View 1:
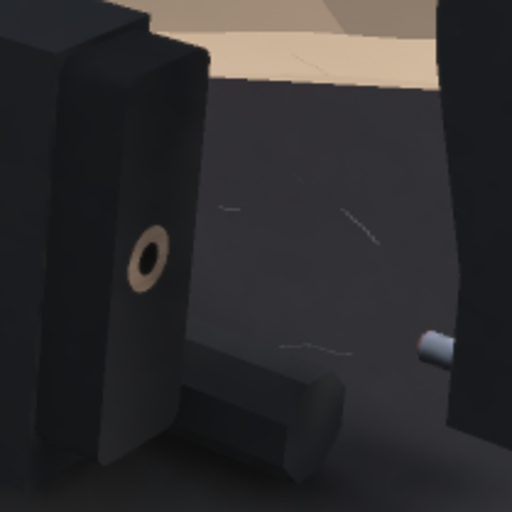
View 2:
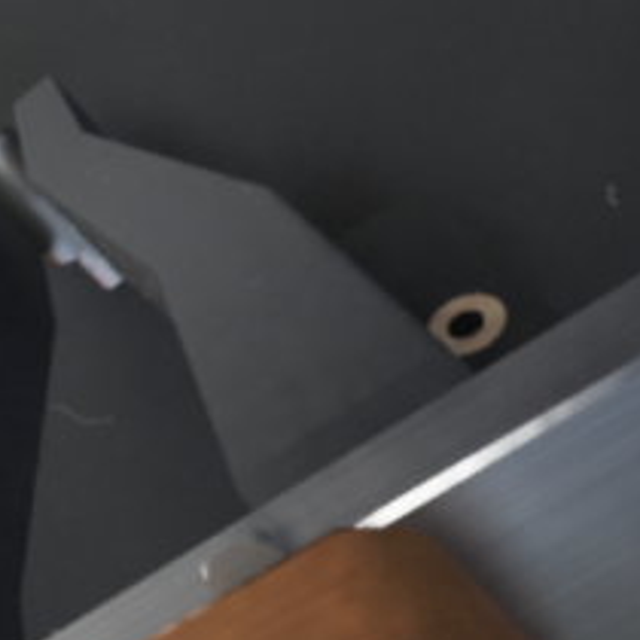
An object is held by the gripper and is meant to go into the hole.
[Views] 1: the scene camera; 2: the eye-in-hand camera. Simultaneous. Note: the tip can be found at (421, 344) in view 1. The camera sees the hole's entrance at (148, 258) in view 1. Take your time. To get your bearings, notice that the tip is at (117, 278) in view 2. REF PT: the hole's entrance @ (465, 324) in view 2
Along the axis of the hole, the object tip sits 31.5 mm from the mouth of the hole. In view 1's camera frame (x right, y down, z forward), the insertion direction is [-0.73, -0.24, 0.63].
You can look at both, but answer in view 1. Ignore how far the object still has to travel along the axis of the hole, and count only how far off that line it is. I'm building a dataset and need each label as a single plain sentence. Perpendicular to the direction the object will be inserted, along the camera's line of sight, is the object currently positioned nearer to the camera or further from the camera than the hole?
It is positioned further from the camera.
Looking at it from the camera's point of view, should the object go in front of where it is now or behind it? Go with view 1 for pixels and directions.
front
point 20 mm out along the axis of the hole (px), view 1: (252, 296)
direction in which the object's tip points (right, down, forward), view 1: [-0.73, -0.24, 0.63]
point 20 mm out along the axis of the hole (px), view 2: (397, 238)
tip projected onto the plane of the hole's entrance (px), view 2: (223, 389)
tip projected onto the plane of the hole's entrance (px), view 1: (262, 287)
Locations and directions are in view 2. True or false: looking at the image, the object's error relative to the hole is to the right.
False
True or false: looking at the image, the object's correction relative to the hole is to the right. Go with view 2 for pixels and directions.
True
